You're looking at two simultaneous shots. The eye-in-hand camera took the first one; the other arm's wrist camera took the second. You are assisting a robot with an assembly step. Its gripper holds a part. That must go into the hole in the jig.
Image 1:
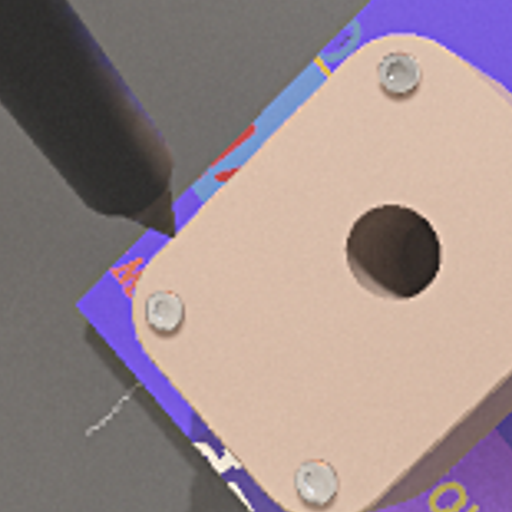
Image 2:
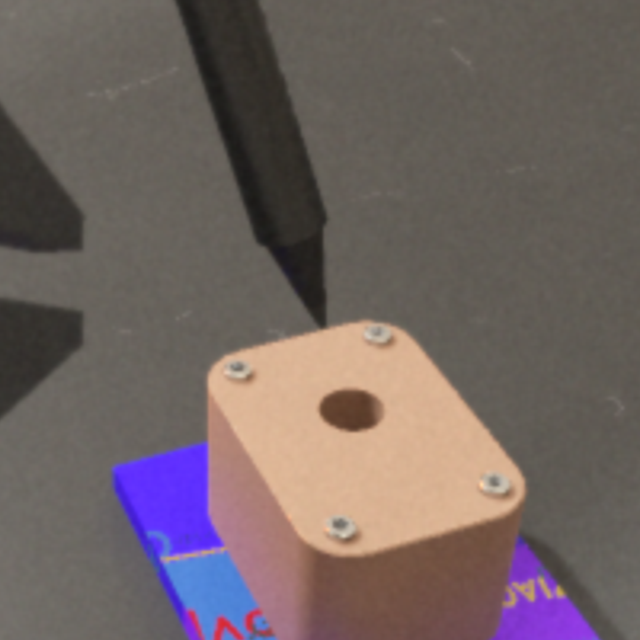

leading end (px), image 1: [172, 233]
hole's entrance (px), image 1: [392, 252]
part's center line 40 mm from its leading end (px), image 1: [27, 44]
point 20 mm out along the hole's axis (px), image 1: [344, 243]
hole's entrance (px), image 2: [351, 409]
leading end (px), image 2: [323, 327]
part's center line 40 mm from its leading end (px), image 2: [234, 52]
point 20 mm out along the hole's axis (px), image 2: [360, 304]
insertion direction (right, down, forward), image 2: [0.05, 0.73, 0.68]
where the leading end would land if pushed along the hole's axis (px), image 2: [314, 471]
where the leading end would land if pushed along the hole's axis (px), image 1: [253, 245]
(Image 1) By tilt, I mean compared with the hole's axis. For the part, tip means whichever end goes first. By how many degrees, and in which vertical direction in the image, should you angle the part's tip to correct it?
20° up
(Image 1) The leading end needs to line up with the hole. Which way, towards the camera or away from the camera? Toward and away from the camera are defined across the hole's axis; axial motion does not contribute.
towards
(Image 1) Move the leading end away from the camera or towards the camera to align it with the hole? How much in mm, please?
towards, 15.4 mm
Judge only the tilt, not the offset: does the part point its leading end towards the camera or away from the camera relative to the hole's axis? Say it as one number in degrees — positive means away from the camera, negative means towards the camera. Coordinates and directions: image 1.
-1
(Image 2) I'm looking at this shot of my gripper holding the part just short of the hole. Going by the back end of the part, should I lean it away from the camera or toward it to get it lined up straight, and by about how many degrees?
Toward the camera, 7°
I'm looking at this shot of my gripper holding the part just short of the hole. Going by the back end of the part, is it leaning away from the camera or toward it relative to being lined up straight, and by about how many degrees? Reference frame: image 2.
Away from the camera, 7°
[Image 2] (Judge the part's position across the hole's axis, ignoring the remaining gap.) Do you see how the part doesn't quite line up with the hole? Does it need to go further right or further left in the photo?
It needs to go further right.
